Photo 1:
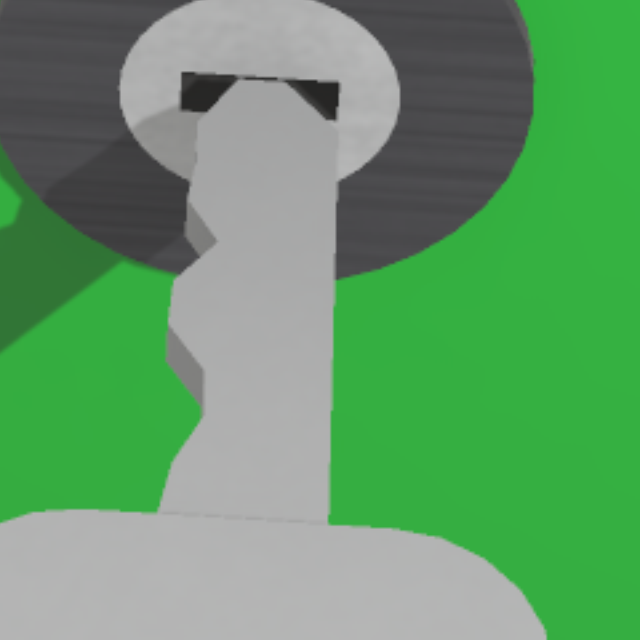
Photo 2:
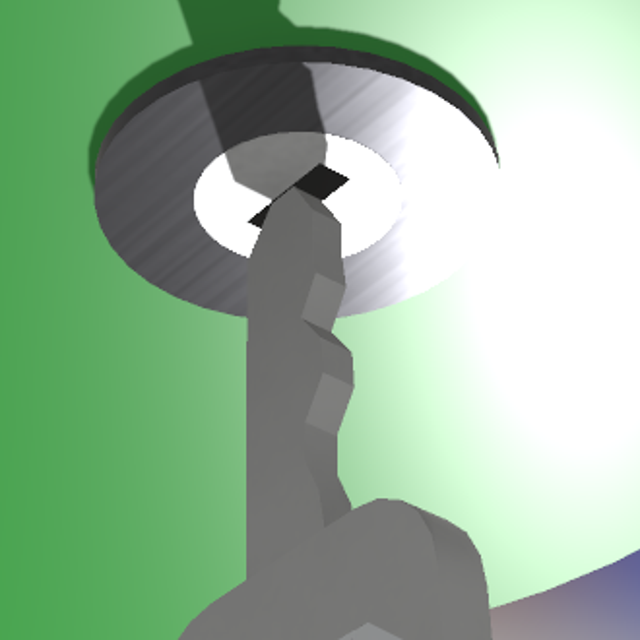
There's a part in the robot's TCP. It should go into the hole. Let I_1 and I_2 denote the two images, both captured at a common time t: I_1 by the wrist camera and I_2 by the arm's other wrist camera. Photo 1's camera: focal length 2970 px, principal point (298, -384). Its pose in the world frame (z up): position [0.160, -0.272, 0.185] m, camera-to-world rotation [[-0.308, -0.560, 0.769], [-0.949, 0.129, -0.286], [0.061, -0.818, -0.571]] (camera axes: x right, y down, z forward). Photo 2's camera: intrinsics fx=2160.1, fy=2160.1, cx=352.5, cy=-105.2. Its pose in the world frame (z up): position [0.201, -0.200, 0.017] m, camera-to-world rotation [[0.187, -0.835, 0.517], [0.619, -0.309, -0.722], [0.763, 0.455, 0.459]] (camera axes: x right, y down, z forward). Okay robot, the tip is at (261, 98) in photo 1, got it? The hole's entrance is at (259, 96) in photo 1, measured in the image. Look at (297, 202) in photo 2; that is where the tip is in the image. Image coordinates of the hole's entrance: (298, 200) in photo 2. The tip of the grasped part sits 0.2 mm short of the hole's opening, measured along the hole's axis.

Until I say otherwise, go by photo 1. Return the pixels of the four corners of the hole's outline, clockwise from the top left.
(181, 71), (340, 81), (336, 120), (179, 110)

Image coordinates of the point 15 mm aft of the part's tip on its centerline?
(247, 344)

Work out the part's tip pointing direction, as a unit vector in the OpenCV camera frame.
[0.03, -0.57, 0.82]

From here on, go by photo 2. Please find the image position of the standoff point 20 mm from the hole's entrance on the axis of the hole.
(303, 476)

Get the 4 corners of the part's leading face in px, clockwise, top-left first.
(271, 203), (293, 186), (322, 201), (300, 218)

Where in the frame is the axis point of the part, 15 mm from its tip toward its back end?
(300, 404)

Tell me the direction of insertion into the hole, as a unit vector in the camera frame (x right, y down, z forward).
[-0.03, -0.68, 0.73]

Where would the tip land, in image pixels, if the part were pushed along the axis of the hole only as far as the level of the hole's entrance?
(297, 200)

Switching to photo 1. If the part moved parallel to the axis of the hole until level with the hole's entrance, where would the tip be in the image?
(261, 96)

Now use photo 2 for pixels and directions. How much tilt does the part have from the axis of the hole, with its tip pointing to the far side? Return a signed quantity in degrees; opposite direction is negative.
0

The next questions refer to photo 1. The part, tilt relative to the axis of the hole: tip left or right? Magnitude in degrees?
0 degrees

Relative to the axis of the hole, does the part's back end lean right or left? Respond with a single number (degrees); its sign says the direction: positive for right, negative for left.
0
